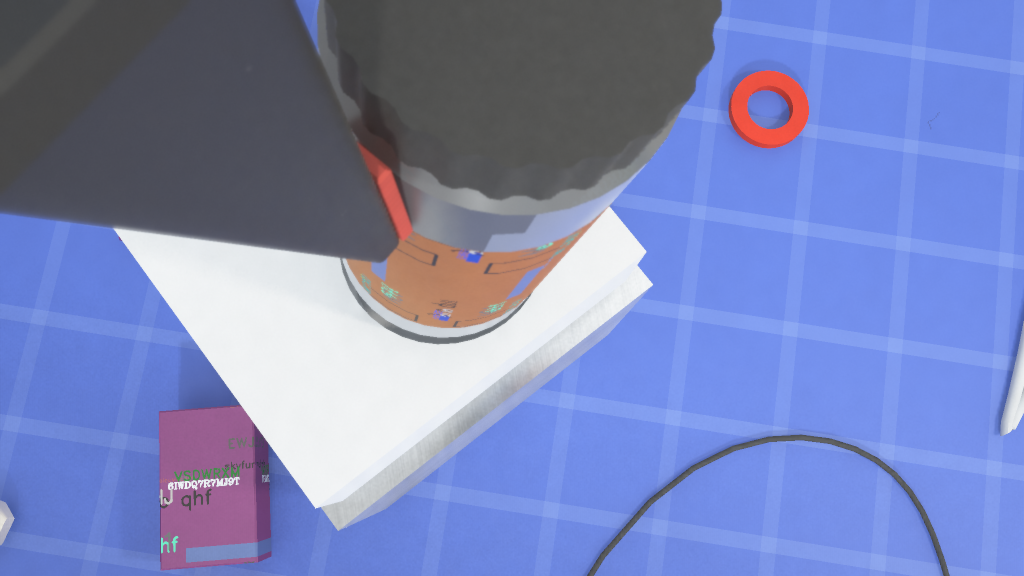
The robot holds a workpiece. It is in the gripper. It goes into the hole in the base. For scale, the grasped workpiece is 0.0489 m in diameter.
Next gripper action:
Tilt the workpiece's top 8 degrees to the left, pivoting on its lower end. Then push it straight in.
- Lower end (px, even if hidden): (443, 237)
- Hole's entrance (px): (442, 241)
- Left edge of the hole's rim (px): (339, 240)
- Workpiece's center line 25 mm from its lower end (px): (452, 208)
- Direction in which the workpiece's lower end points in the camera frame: [-0.15, 0.20, 0.97]
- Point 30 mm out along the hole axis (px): (434, 208)
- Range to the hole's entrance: 22.7 cm
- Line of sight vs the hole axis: 14 degrees
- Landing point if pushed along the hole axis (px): (444, 242)
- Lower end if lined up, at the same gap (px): (441, 236)
